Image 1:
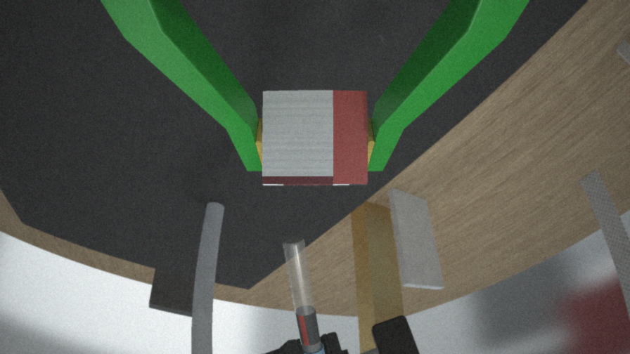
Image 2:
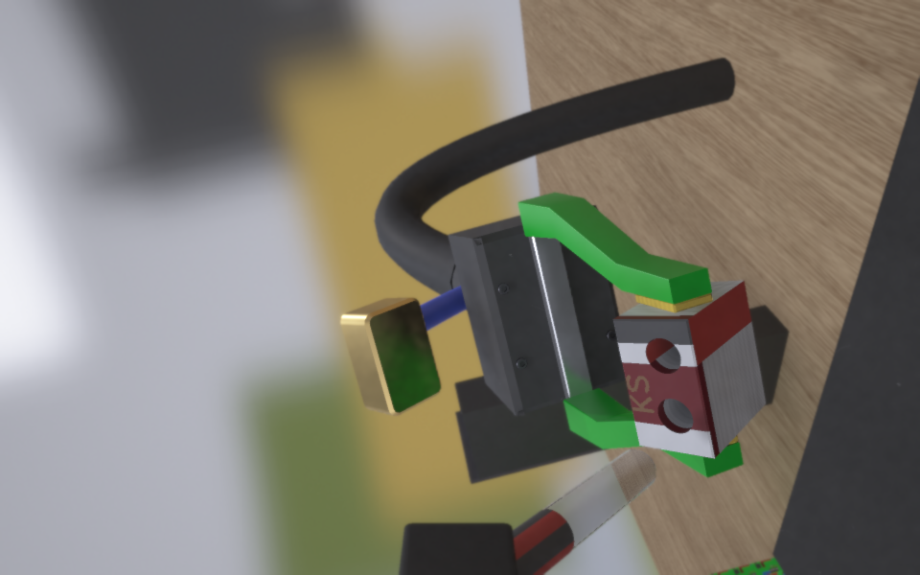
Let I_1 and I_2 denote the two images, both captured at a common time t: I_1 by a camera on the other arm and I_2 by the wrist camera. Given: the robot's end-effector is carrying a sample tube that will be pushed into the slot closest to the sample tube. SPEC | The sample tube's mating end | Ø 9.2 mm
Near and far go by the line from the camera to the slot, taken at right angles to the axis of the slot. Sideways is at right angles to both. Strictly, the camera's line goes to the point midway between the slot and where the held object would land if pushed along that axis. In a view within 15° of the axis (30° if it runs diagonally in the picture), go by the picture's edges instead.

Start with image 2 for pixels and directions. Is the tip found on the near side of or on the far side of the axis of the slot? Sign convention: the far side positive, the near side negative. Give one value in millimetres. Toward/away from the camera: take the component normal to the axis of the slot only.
-1.8
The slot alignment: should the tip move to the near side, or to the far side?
far side
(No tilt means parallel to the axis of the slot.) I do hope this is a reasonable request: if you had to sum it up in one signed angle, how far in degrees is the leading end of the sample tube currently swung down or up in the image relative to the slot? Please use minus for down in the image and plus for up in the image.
-3°
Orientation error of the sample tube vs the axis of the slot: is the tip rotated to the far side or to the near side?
far side
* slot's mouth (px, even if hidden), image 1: (295, 183)
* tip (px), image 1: (293, 240)
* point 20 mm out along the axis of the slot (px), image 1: (295, 232)
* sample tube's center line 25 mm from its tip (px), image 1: (302, 292)
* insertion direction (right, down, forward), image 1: [0.00, -1.00, -0.04]
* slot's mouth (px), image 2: (675, 416)
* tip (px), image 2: (639, 466)
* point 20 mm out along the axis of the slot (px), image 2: (635, 451)
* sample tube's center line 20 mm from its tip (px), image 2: (594, 501)
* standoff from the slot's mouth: 24.3 mm
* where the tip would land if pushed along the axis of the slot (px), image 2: (688, 422)
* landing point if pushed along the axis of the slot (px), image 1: (292, 182)
